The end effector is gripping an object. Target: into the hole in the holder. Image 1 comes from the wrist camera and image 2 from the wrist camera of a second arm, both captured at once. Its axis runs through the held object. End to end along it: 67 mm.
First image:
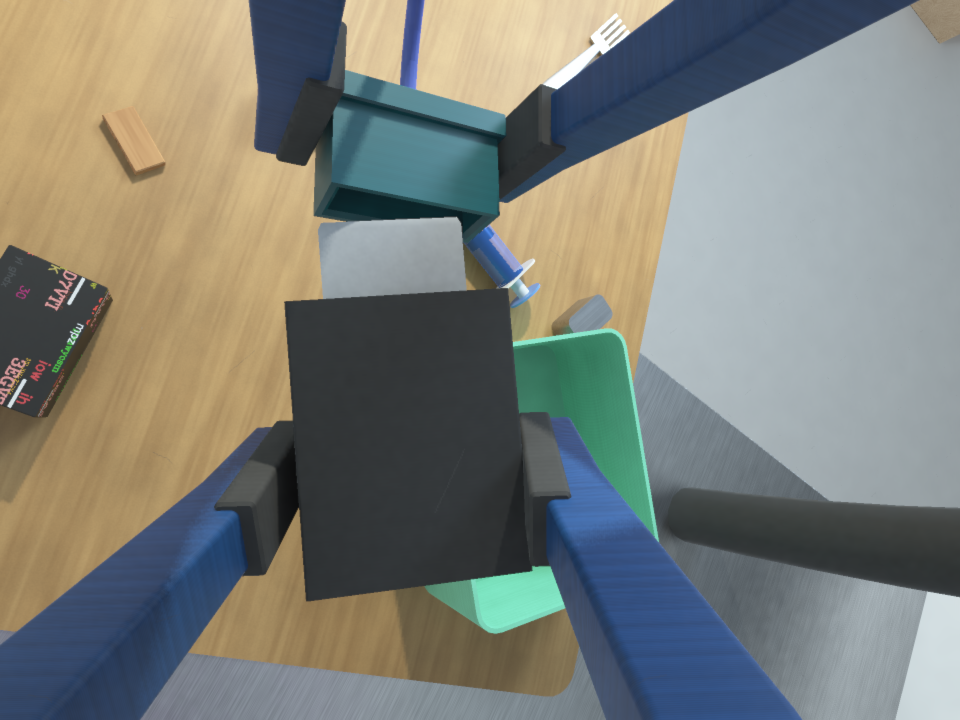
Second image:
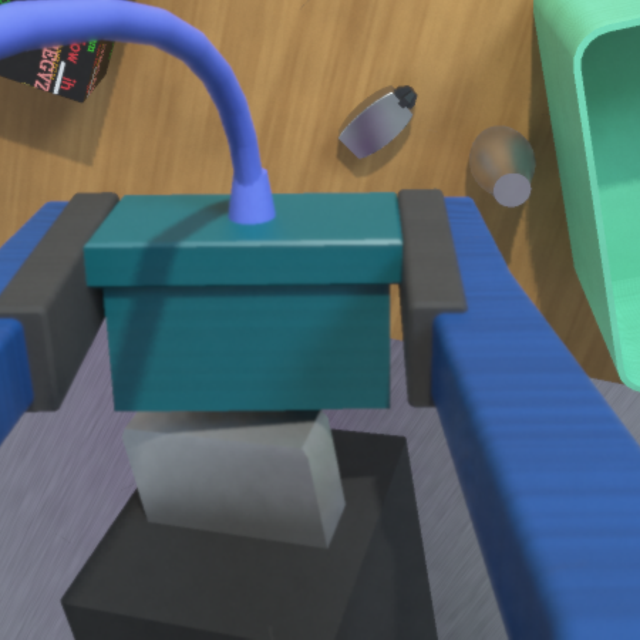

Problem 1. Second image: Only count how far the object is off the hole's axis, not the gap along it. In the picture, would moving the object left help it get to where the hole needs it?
No

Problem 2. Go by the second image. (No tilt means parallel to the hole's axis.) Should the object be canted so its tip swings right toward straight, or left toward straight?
Right

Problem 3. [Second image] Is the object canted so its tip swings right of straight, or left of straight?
Left
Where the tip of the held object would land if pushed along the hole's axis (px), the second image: (220, 391)
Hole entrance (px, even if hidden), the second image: (259, 378)
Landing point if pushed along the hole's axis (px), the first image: (389, 205)
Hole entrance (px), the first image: (407, 215)
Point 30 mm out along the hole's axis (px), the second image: (267, 561)

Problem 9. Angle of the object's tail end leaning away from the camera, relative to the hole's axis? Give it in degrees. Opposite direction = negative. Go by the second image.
7

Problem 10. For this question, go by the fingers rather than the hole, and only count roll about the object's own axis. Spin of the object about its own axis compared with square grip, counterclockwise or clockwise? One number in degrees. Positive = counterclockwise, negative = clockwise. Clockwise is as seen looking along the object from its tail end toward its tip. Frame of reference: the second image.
-9
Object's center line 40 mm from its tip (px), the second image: (274, 625)
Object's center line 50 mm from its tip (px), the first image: (409, 472)

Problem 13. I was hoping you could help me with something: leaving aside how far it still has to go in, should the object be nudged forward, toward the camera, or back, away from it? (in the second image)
back

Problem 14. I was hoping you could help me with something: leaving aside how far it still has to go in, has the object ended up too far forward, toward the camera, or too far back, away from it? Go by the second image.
forward
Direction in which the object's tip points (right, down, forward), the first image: [-0.08, -1.00, 0.04]
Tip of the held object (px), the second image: (222, 419)
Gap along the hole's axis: 4.3 mm

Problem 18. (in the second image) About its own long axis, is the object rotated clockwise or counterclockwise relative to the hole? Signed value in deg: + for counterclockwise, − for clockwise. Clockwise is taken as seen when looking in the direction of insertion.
18

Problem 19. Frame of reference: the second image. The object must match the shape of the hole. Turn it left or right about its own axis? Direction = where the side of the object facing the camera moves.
Right
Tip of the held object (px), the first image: (389, 224)
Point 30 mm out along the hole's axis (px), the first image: (407, 353)

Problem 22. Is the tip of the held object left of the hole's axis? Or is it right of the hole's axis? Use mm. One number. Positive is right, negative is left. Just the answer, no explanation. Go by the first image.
-3.6

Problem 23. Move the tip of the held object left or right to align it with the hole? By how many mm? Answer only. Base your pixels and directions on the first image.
Right, 3.6 mm

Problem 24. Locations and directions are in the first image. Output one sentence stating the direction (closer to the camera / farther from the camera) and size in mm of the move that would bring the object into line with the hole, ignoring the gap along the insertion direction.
Move it 4.6 mm farther from the camera.
